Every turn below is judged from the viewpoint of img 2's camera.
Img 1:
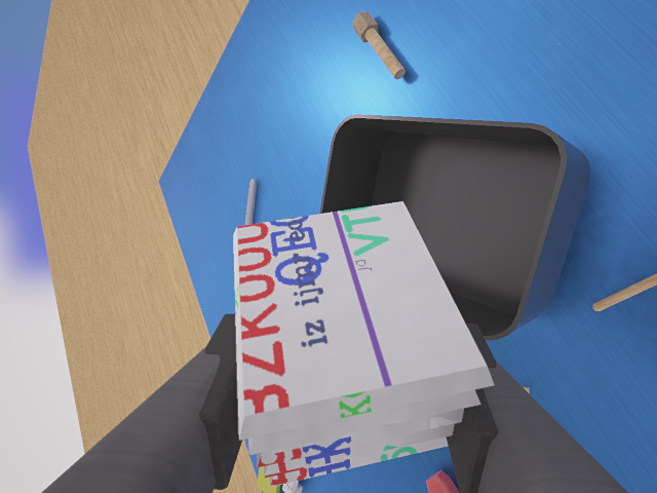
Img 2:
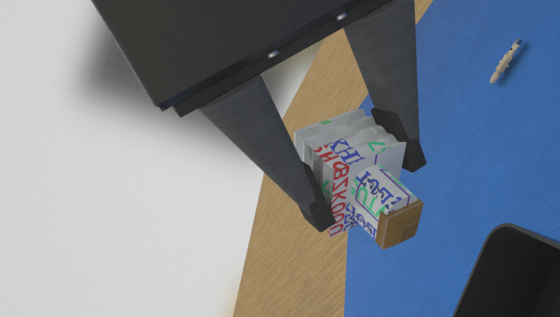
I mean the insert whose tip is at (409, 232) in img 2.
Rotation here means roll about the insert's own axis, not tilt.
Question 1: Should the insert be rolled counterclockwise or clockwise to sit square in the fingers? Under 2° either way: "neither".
counterclockwise
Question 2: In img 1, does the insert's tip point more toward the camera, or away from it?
away
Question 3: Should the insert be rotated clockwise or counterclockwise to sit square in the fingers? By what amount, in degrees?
15° counterclockwise
